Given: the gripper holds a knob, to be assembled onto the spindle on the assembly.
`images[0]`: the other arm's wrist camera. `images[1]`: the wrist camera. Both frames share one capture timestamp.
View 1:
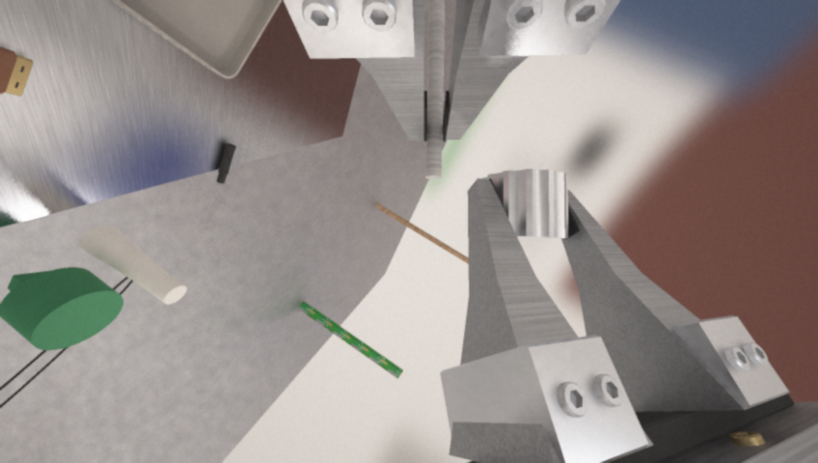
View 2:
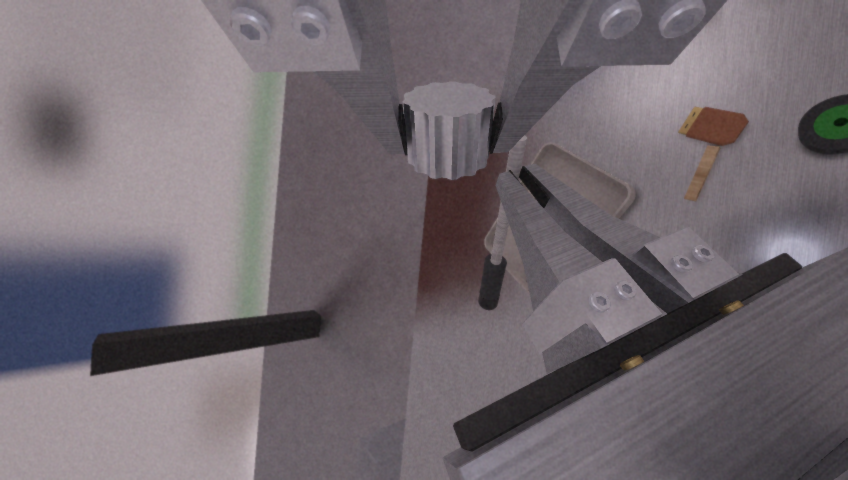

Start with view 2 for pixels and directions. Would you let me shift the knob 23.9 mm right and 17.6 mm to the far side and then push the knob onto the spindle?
Yes. It's already straight, so go ahead.
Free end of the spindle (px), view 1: [433, 177]
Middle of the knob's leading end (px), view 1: [522, 178]
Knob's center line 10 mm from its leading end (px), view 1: [522, 208]
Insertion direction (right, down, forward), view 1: [0.02, -1.00, 0.07]
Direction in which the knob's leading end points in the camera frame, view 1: [0.02, -1.00, 0.07]
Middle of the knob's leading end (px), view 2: [447, 156]
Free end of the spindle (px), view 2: [519, 137]
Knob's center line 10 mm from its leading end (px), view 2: [448, 128]
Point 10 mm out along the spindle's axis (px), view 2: [524, 110]
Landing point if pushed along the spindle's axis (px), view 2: [447, 157]
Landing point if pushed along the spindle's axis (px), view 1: [522, 178]
